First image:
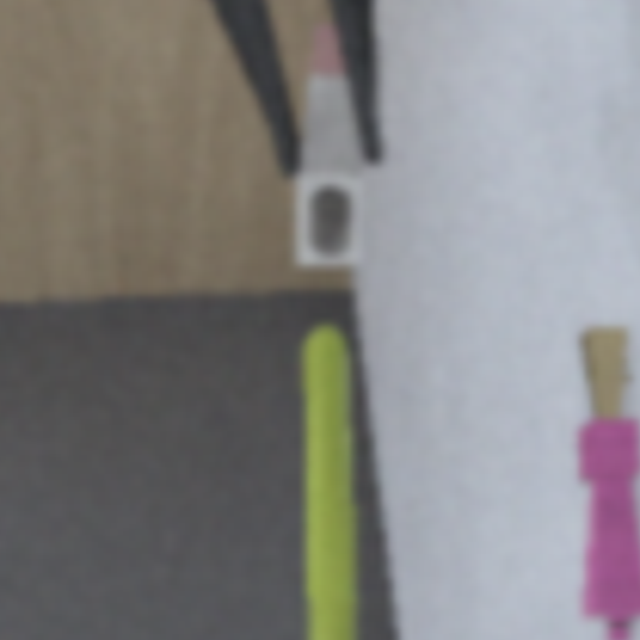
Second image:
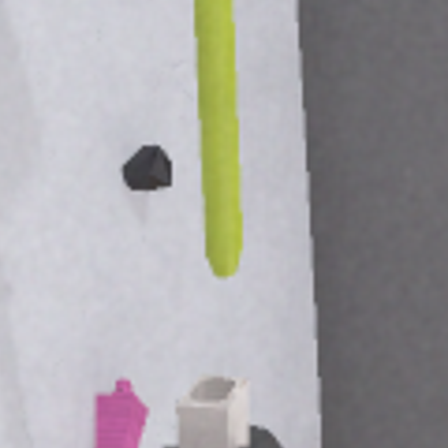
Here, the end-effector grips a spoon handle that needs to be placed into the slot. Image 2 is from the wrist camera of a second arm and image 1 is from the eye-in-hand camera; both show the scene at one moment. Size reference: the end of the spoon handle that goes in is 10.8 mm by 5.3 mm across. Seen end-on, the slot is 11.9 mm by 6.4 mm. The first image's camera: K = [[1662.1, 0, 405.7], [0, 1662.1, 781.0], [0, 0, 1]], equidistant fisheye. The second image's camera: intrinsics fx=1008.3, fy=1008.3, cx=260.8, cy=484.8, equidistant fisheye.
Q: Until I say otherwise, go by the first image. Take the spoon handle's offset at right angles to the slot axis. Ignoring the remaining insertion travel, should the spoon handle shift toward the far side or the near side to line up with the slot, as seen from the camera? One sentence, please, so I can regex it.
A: It should shift toward the near side.
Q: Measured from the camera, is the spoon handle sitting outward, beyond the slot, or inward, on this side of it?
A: Outward
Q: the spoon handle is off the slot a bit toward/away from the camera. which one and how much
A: away, 10 mm
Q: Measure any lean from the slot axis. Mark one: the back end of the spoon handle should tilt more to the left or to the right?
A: left
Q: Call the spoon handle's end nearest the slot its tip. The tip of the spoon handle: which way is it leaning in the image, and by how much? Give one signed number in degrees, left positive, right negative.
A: 3°
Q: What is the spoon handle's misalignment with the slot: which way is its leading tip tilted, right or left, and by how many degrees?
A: Left, 3 degrees
